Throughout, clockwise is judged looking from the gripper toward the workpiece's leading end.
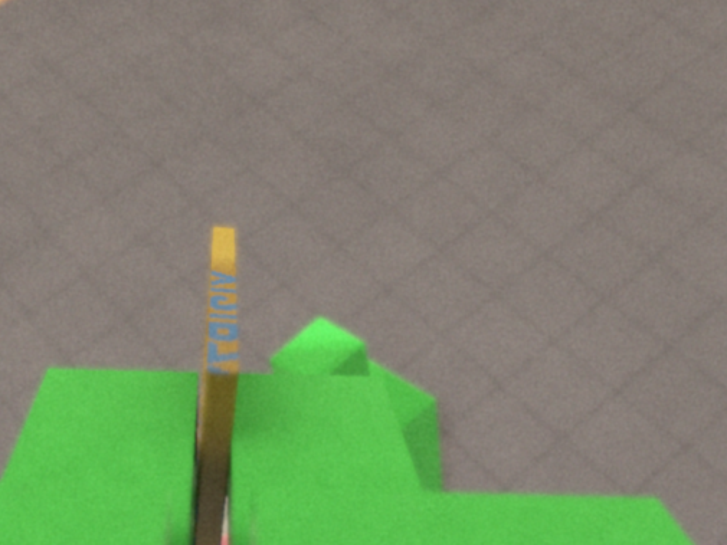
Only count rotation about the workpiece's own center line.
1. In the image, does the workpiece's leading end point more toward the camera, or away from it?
Away
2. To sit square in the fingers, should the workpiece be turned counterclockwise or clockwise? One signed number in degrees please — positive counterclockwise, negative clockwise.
3
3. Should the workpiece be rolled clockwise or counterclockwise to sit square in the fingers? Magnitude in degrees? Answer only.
3° counterclockwise
